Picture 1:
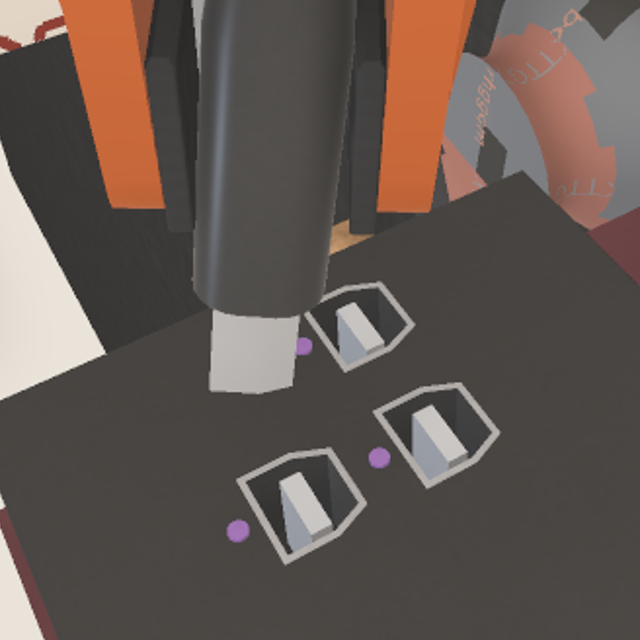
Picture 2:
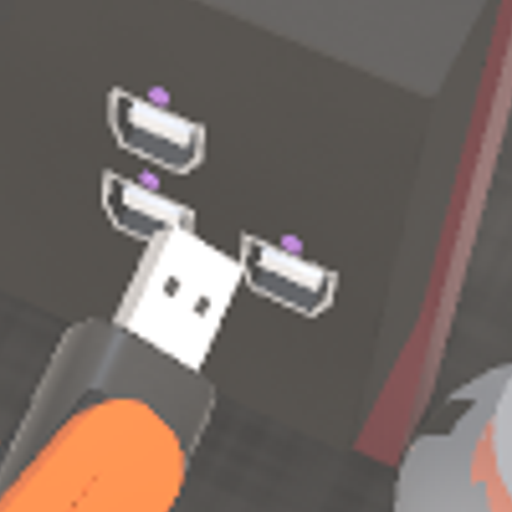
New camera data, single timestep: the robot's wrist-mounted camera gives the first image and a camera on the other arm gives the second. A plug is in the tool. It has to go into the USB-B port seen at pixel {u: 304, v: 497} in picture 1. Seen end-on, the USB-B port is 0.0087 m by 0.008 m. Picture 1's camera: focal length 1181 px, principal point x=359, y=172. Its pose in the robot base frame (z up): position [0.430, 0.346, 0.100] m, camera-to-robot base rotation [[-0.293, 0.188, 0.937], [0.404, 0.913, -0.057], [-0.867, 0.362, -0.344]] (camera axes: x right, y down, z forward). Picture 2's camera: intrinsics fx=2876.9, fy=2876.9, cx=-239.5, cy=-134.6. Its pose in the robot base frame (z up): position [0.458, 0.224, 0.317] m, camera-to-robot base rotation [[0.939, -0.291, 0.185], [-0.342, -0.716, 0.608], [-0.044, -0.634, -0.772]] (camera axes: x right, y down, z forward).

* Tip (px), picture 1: x=253, y=362
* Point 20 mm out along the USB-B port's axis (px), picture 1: x=289, y=365
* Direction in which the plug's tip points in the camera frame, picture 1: [-0.11, 0.81, 0.58]
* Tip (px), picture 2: x=192, y=250
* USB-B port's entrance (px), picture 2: x=155, y=134
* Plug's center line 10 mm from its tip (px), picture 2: x=151, y=340
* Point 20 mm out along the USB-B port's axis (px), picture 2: x=64, y=287
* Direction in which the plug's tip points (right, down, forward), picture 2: [0.45, -0.80, 0.39]
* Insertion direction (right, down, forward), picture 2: [0.51, -0.68, 0.53]
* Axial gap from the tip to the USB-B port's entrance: 10 mm
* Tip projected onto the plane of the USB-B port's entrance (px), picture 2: x=238, y=171
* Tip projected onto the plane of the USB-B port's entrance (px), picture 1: x=262, y=427
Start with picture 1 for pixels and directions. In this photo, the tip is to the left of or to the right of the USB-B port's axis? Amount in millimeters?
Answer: Left, 3 mm
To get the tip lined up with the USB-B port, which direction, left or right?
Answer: Right
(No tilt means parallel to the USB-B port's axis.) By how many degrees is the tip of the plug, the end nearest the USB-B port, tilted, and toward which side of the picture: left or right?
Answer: 9° to the left
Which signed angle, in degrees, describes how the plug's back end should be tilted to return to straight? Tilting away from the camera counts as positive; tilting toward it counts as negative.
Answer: -6°
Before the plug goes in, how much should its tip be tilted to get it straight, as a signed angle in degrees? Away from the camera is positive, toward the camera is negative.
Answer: +6°
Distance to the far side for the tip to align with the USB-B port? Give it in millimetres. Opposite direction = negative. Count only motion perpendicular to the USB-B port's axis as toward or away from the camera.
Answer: -8
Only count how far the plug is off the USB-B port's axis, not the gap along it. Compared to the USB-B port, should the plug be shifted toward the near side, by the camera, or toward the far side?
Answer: Toward the near side, 8 mm.
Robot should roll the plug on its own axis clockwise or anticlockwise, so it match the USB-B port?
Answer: anticlockwise
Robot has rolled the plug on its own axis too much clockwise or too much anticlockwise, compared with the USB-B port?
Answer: clockwise
